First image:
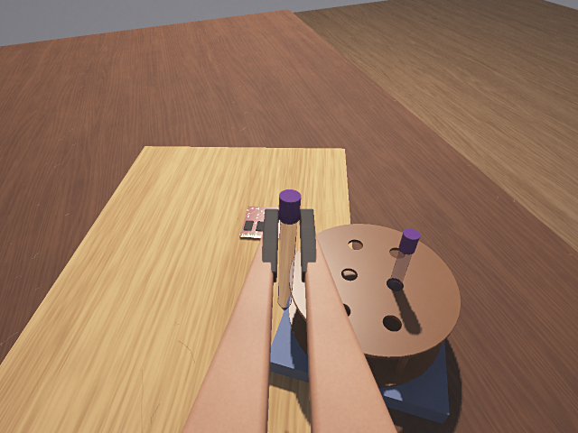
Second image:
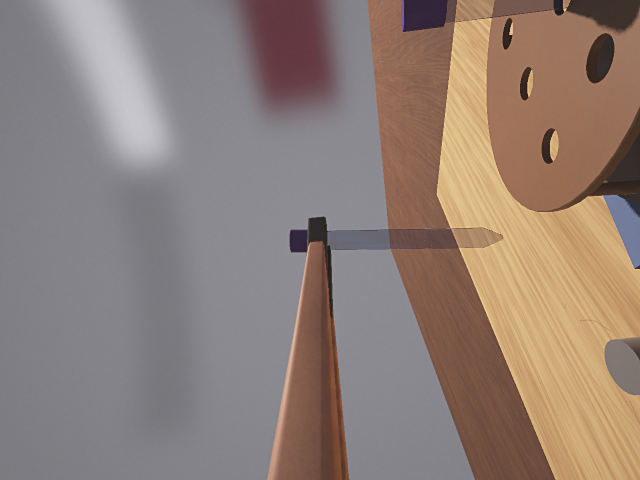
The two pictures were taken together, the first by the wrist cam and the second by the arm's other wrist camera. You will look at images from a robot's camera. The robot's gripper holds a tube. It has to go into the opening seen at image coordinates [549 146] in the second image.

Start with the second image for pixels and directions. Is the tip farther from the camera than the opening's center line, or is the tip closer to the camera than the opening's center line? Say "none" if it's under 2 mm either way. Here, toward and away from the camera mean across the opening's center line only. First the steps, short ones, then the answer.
The second image: tip at x=502, y=237, opening at x=549, y=146
The first image: tip at x=284, y=309, opening at x=341, y=310
Let g be the gap along the axis, d the offset away from the second image's camera, and s the offset downward in the second image
s ≈ 35.4 mm
In the second image it looks 15.7 mm out along the axis: 0.91 g + 0.41 d - 0.05 s = 15.7
In the first image it looks -37.9 mm across the axis (right is positive): -0.8 d - 0.6 s = -37.9
Solving: g = 9.8 mm, d = 20.8 mm
Answer: Farther
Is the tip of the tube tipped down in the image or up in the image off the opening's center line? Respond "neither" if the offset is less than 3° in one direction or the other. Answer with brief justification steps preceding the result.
Tip at x=502, y=237
50 mm back along its center line: x=388, y=239
If it were straight, that would be at x=387, y=242
The difference has a component of 3.7 px up in the image
At about 2.16 px/mm, that's 3.7 / 2.16 = 1.7 mm
Its tail end leans asin(1.7 / 50) = 2° that way, so its tip points down in the image
Answer: neither
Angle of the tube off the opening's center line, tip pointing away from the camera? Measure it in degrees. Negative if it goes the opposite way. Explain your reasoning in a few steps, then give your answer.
If it were straight, the tube would be seen about 71° from end-on
It's seen about 69° from end-on
Its tail end leans 71 - 69 = 2° closer to the camera, so its tip points farther from the camera
Answer: 2
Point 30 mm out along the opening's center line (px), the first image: x=346, y=283
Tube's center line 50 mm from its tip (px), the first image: x=286, y=258
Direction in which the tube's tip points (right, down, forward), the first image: [-0.04, 0.76, 0.65]
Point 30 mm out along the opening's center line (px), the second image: x=465, y=153
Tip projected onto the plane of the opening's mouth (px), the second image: x=525, y=236
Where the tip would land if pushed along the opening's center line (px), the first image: x=284, y=317
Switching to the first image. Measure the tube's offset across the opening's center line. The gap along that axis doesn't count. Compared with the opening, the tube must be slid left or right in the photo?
Right
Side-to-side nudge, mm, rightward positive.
39.7 mm
